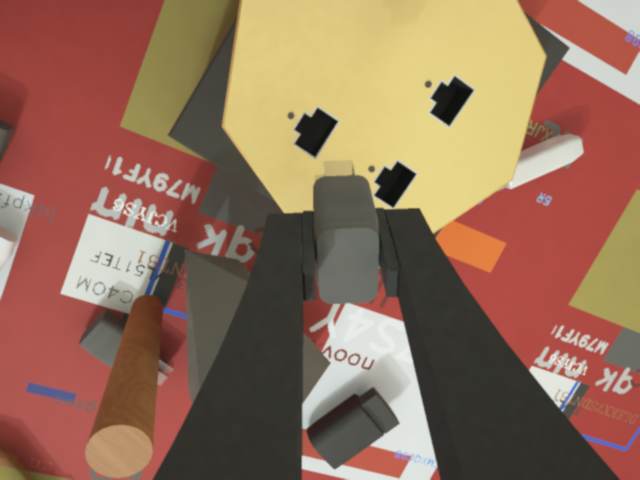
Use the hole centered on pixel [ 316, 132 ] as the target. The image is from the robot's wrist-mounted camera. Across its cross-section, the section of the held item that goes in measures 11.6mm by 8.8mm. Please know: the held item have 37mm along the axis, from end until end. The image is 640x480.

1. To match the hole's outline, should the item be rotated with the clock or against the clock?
with

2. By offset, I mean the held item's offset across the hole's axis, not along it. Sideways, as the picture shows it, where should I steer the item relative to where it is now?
Further left

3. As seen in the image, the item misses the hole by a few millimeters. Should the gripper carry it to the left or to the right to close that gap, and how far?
To the left, 3 mm

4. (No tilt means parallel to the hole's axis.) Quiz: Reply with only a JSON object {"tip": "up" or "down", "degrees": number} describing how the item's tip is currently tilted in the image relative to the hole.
{"tip": "up", "degrees": 14}

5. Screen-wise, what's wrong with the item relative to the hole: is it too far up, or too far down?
It's too far down on the screen.

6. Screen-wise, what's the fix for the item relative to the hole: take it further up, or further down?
Take it further up on the screen.

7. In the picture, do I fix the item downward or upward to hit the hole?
Fix it upward in the picture.

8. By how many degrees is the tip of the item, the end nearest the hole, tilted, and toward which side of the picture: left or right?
3° to the right
